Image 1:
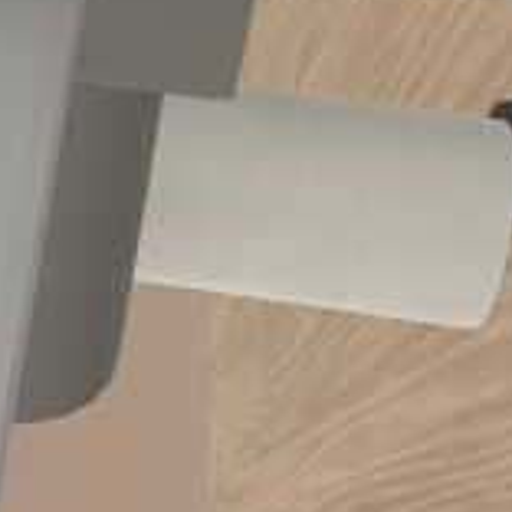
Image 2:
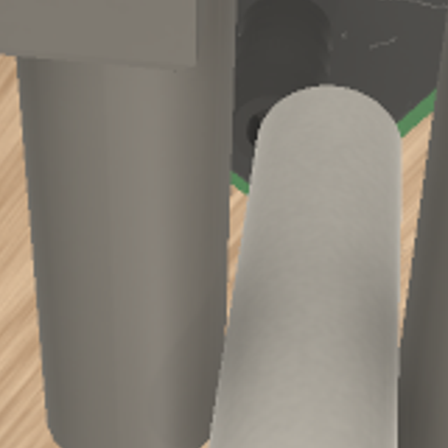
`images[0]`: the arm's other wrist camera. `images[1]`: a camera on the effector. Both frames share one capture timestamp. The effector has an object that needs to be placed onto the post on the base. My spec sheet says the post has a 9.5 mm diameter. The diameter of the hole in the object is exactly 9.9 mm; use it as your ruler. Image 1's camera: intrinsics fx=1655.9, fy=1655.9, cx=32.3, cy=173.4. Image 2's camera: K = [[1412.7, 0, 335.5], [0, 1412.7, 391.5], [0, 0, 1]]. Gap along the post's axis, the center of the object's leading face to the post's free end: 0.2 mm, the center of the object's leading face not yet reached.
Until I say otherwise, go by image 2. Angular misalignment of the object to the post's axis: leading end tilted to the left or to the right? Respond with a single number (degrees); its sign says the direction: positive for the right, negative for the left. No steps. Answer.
0

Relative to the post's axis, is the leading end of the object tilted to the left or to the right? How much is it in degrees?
0°

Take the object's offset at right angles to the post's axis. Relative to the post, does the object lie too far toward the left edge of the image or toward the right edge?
It lies too far toward the right edge.

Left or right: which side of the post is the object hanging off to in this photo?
right

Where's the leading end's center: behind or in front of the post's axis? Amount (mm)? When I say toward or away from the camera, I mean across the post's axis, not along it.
behind, 1 mm

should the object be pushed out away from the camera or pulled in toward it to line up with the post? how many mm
pulled in toward the camera, 1 mm
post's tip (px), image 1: (491, 157)
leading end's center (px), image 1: (491, 225)
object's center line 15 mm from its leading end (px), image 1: (256, 191)
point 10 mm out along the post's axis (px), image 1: (339, 135)
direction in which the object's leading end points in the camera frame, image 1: [0.99, 0.14, -0.04]
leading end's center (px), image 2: (329, 148)
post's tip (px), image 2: (272, 131)
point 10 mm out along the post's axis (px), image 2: (263, 194)
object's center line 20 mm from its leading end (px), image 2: (317, 282)
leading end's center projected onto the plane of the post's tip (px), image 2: (329, 147)
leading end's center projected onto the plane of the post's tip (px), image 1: (493, 225)
